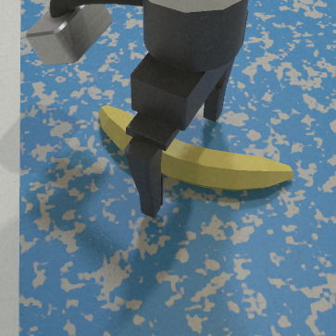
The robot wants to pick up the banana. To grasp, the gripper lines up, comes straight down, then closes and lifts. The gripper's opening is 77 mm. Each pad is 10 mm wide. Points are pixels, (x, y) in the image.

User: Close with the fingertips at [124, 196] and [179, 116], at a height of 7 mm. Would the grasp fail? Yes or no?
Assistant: No
